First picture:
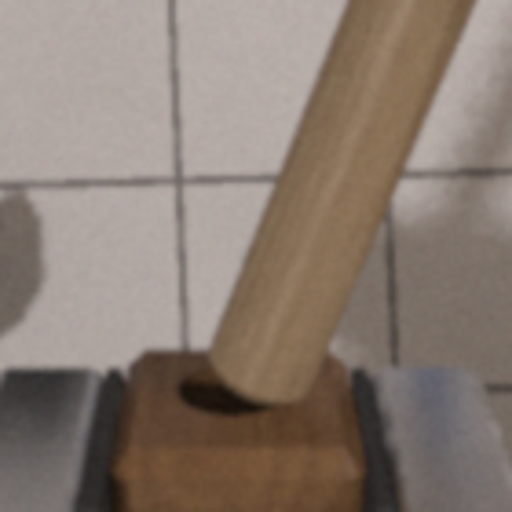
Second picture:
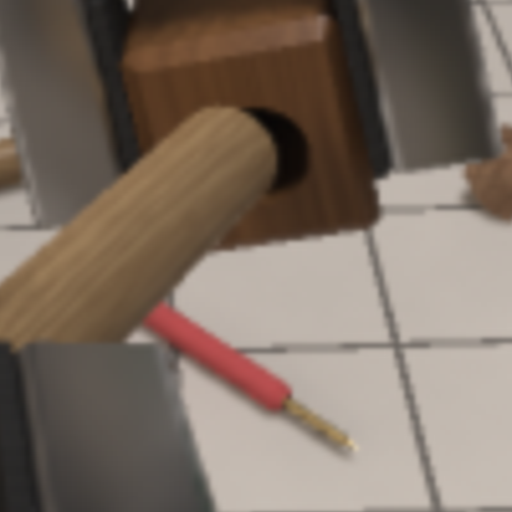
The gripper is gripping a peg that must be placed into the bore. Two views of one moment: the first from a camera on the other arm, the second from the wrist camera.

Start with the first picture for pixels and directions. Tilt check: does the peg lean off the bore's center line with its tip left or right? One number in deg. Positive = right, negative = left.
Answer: -20
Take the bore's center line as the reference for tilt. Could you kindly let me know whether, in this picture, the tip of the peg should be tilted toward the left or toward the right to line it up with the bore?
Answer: The tip should be tilted toward the right.
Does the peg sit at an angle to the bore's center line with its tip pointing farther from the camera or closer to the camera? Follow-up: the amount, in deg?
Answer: farther, 5°
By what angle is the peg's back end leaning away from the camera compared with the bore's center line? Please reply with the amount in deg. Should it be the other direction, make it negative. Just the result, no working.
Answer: -5
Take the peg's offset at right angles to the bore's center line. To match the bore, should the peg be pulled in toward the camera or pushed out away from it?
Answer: Pushed out
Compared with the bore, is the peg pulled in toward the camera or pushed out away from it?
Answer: Pulled in
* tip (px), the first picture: (255, 379)
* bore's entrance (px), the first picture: (231, 389)
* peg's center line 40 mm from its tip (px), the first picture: (392, 47)
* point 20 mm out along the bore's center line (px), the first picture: (231, 217)
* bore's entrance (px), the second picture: (257, 155)
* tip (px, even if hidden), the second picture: (232, 150)
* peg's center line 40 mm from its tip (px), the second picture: (84, 292)
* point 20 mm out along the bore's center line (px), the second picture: (259, 229)
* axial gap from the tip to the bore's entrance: 2.3 mm
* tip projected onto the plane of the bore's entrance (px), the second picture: (232, 142)
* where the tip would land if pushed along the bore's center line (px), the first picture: (255, 398)
